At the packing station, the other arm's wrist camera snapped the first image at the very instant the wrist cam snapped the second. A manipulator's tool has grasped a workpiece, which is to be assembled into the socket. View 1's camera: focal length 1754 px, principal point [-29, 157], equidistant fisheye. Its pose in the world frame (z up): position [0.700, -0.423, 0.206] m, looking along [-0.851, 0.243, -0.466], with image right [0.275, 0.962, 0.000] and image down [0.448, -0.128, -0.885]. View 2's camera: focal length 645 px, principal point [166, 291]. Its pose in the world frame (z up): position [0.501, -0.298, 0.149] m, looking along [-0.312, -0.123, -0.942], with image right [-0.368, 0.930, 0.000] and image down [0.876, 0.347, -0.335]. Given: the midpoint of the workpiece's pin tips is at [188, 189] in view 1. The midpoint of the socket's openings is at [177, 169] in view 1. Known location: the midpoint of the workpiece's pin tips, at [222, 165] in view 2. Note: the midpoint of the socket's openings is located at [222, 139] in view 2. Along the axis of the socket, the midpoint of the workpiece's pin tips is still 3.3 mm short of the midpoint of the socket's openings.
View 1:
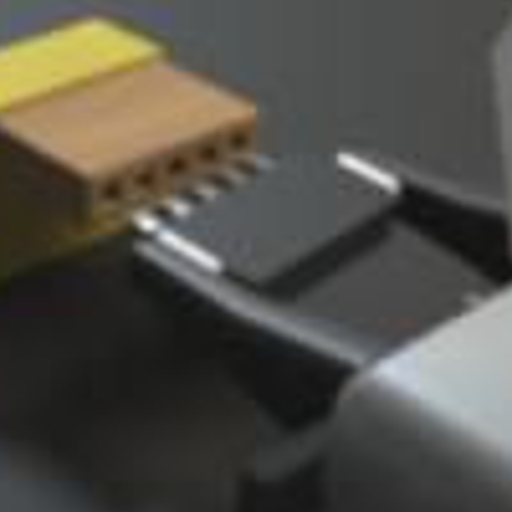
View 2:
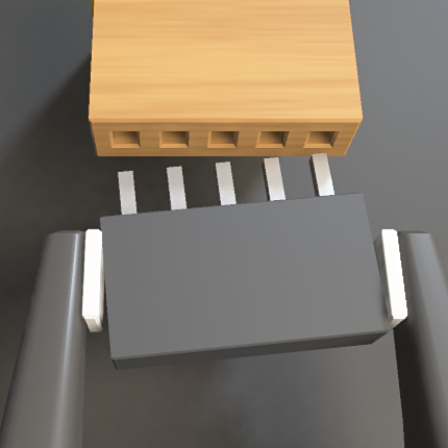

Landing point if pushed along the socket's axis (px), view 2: [221, 148]

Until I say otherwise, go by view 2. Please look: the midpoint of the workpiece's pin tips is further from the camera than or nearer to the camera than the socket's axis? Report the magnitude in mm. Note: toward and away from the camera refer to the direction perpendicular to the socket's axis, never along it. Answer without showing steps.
Further, 2.7 mm

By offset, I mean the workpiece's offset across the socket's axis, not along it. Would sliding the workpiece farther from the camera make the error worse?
Yes

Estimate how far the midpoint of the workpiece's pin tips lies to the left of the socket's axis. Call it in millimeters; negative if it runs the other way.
0.3

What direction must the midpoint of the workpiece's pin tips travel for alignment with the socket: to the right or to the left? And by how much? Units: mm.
Right, 0.3 mm
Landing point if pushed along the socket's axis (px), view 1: [176, 182]
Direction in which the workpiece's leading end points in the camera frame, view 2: [-0.10, -0.95, 0.29]
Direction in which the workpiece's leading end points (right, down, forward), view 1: [-0.69, -0.38, 0.62]
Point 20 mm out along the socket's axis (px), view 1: [255, 212]

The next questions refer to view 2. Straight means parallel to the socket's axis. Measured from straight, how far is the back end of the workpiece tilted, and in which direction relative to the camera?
3°, away from the camera
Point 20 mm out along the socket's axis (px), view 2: [226, 252]
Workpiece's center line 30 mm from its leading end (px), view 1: [320, 257]
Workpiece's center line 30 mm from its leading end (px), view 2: [247, 342]
